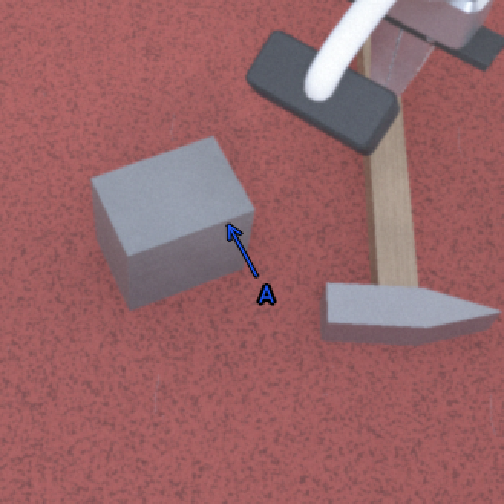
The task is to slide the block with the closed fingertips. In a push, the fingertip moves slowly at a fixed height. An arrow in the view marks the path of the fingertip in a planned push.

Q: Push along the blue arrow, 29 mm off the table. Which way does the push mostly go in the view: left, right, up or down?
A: up

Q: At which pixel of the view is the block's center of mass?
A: (170, 225)

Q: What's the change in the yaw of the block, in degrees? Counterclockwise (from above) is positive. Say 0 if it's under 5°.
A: 30
